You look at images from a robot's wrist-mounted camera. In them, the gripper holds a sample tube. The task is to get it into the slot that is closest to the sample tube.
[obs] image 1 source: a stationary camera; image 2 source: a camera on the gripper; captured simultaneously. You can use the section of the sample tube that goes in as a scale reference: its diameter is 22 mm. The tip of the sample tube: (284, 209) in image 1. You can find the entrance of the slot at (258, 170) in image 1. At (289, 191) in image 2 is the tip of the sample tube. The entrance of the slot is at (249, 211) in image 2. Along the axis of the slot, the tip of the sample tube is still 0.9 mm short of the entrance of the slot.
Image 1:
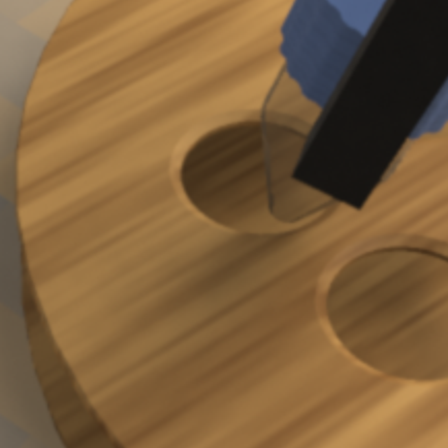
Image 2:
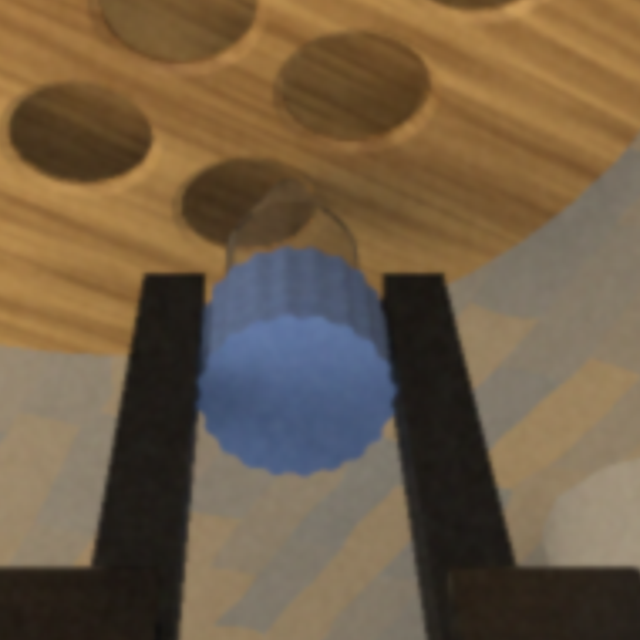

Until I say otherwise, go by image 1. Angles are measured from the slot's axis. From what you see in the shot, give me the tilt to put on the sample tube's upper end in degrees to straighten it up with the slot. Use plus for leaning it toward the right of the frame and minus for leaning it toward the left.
-15°
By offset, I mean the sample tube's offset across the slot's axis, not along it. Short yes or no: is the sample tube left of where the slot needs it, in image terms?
No
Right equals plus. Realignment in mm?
-5 mm
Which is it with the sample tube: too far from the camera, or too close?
Too close to the camera, 9 mm.
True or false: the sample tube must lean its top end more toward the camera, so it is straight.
False
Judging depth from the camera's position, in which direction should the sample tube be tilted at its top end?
Away from the camera's position
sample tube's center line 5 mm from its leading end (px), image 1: (295, 190)
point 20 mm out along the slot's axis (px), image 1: (268, 81)
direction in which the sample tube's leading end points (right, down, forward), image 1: [-0.23, 0.61, 0.76]
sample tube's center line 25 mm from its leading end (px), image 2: (292, 279)
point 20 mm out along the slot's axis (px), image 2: (248, 304)
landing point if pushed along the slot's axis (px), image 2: (289, 187)
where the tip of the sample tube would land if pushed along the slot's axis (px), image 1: (284, 212)
